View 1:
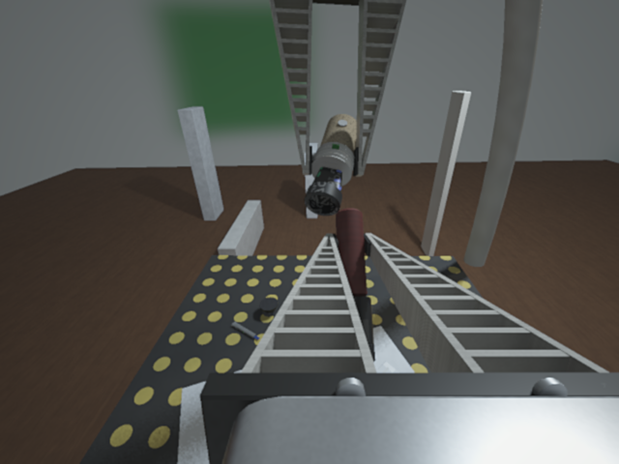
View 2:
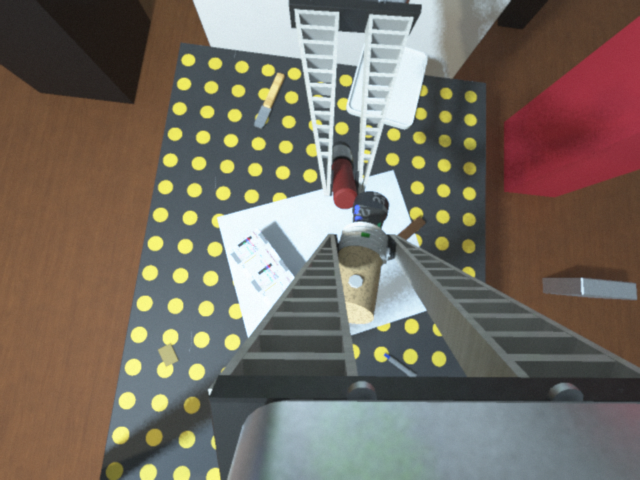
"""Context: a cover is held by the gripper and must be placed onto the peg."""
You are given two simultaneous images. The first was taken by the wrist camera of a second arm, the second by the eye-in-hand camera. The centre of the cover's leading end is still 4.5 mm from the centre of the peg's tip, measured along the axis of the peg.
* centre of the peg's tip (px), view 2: [345, 200]

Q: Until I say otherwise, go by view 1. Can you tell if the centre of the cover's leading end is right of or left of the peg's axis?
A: left

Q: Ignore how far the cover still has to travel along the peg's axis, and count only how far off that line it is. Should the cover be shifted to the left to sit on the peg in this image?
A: No
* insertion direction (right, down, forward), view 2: [0.01, -0.62, 0.78]
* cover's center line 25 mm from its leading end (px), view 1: [329, 176]
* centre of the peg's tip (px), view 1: [348, 212]
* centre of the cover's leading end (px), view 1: [321, 204]

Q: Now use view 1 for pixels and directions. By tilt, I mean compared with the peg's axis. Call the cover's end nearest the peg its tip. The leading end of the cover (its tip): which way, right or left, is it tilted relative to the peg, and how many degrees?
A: Left, 12°

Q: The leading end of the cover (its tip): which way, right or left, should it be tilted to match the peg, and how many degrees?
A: Right, 12°
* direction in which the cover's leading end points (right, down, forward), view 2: [0.25, -0.78, 0.57]
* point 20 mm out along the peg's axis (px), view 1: [347, 182]

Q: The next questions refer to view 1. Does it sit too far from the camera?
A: No.

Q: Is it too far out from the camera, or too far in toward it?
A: Too far in toward the camera, 2.9 mm.
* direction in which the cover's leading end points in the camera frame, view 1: [-0.23, 0.81, -0.54]
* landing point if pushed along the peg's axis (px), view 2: [370, 200]
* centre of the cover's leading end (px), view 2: [371, 203]
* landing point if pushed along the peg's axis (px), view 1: [321, 211]

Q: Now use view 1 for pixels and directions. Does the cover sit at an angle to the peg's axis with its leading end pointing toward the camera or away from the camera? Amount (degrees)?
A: toward, 17°

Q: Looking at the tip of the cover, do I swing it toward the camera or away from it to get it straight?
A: Away

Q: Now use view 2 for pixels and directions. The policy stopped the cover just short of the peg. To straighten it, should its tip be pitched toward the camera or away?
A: Its tip should be pitched away from the camera.
